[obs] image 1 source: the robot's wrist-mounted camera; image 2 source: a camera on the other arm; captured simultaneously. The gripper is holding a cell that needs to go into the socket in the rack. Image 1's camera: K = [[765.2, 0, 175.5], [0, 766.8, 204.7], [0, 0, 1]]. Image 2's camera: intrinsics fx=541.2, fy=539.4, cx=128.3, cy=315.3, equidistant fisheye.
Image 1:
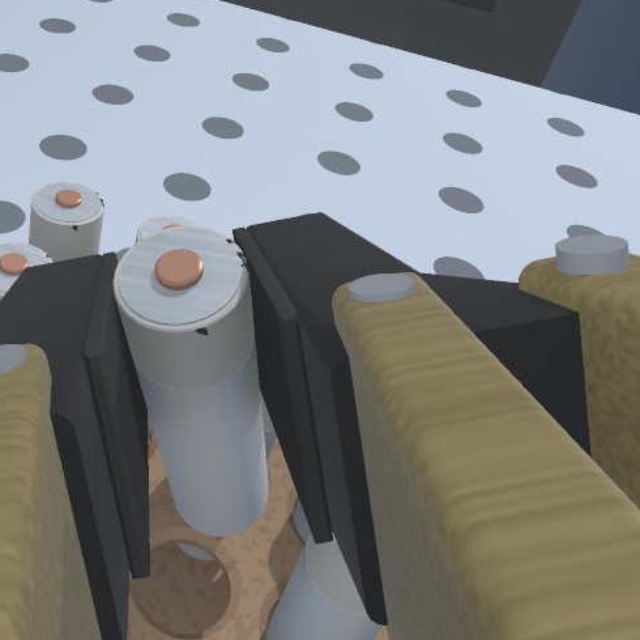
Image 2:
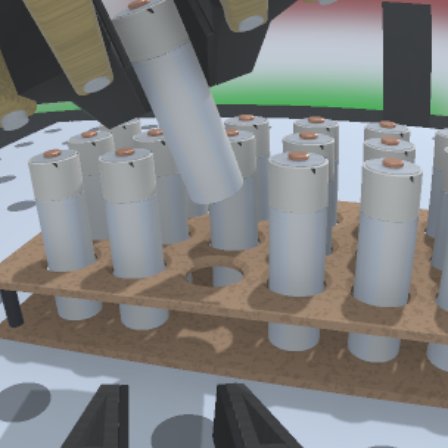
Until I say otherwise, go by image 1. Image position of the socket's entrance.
(185, 579)
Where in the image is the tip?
(220, 489)
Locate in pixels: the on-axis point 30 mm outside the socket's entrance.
(219, 468)
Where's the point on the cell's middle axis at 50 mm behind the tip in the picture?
(179, 273)
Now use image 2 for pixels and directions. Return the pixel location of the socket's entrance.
(214, 270)
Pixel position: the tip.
(217, 189)
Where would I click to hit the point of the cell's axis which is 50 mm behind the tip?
(140, 5)
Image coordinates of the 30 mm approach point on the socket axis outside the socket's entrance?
(208, 161)
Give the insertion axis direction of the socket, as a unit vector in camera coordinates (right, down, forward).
[0.12, 0.85, 0.51]
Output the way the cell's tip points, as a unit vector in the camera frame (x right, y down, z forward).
[0.40, 0.71, 0.58]
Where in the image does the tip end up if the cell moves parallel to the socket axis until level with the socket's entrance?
(220, 266)
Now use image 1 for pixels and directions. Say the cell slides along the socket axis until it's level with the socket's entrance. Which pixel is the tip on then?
(195, 567)
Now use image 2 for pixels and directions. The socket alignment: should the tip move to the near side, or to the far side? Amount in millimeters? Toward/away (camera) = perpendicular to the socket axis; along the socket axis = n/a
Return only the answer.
near side, 2.3 mm
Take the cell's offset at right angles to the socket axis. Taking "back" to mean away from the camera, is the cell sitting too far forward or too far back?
too far back
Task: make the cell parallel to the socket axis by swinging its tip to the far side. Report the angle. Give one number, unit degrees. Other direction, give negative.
-10
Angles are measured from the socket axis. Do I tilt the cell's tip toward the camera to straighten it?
Yes.
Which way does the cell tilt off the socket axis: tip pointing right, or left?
right
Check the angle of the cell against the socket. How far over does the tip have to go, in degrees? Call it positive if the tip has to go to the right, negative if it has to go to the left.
-16°
